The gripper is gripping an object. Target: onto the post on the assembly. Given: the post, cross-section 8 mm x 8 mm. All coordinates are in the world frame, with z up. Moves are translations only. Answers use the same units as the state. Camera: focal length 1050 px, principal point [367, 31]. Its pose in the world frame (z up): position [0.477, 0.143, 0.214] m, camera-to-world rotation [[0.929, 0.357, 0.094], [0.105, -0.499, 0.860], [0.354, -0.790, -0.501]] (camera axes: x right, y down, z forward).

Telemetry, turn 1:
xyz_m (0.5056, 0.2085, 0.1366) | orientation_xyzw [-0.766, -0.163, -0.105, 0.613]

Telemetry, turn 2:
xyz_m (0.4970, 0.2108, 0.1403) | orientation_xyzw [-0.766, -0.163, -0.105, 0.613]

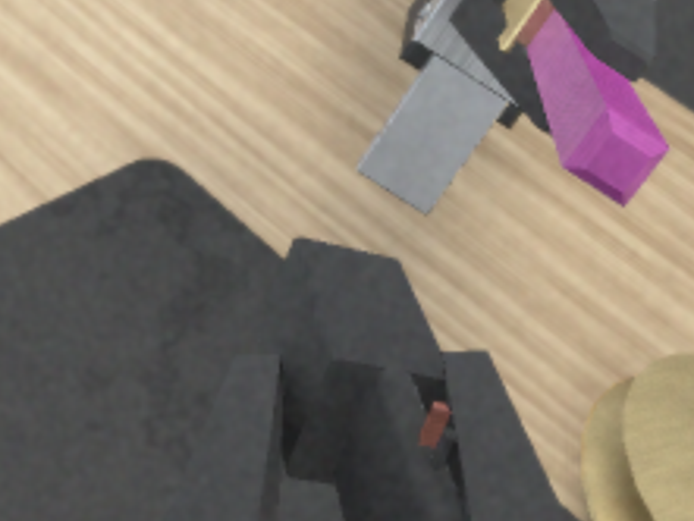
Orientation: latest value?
[-0.766, -0.163, -0.105, 0.613]

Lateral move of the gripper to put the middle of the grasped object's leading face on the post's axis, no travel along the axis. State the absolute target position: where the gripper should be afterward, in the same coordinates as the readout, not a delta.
(0.5192, 0.2160, 0.1641)
